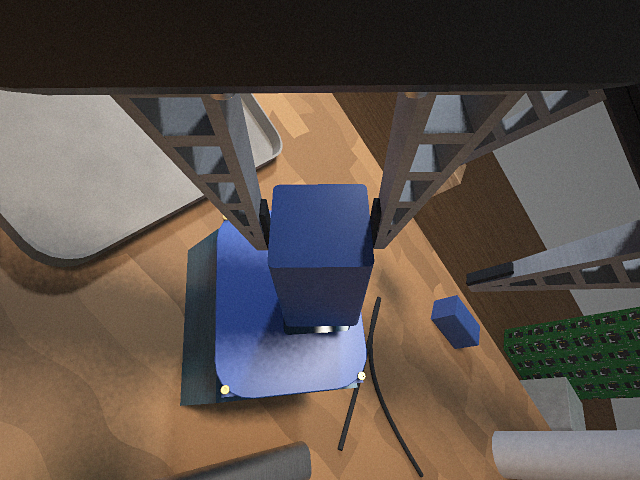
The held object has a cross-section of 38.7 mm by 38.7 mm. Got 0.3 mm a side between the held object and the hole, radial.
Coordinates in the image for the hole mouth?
(315,299)
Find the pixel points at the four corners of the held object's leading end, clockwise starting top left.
(287,261), (354,260), (358,325), (284,326)
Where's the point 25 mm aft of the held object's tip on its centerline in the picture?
(321,271)
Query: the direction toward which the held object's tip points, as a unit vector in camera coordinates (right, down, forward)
[0.00, 0.51, 0.86]
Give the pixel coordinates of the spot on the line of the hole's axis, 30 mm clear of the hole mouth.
(326,285)
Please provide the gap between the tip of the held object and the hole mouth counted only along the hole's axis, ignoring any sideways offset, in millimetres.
17.3
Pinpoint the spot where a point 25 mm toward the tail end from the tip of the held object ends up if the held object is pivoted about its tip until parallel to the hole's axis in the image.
(331,278)
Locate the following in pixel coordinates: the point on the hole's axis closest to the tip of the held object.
(321,292)
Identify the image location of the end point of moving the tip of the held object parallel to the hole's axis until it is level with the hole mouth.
(315,299)
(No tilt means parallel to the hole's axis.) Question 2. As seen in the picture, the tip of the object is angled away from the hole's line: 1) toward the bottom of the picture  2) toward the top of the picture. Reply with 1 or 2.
1
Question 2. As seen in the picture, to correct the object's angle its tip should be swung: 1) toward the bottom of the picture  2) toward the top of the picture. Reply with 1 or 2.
2
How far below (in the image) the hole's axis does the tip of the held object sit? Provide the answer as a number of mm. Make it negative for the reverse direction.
0.0
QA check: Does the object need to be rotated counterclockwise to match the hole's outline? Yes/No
Yes
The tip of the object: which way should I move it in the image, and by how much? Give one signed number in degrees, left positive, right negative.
12°
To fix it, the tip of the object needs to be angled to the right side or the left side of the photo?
It needs to be angled to the left side.
